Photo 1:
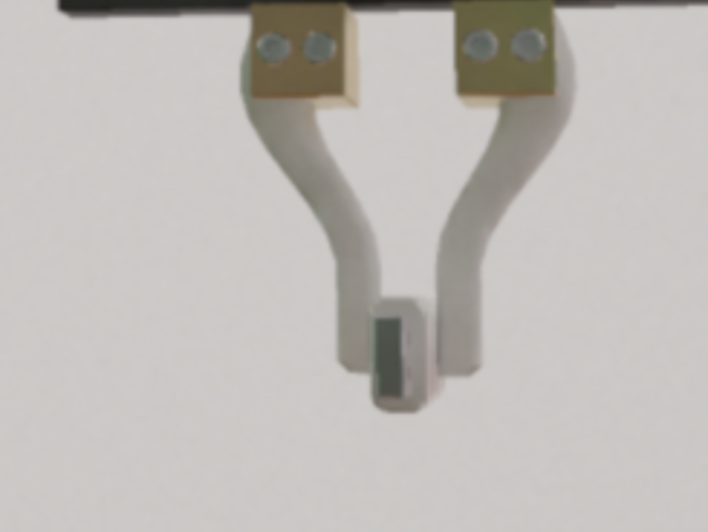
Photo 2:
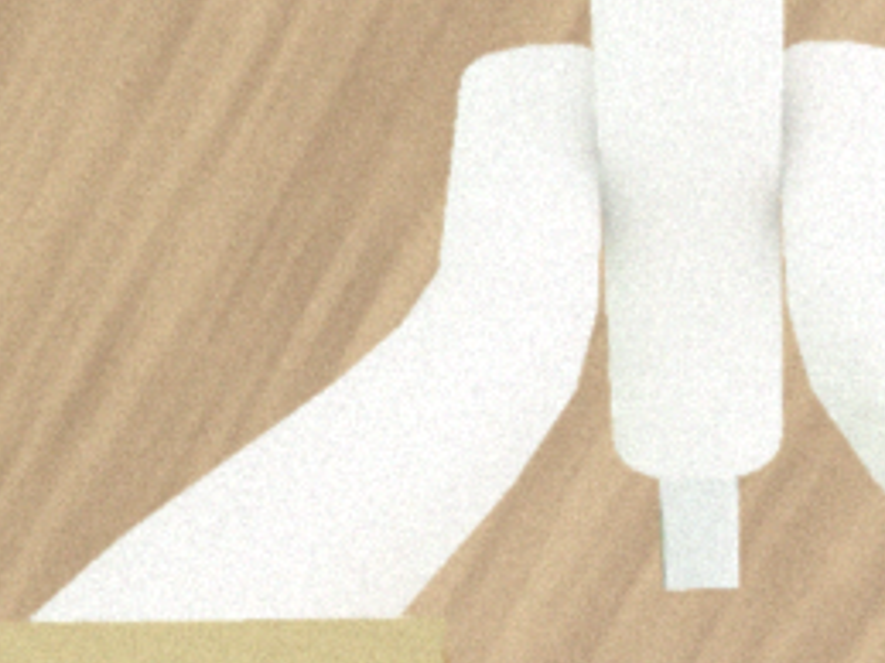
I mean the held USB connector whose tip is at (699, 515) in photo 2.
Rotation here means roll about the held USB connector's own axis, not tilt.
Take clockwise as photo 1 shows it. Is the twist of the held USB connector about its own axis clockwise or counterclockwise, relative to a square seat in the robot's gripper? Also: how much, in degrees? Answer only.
0°
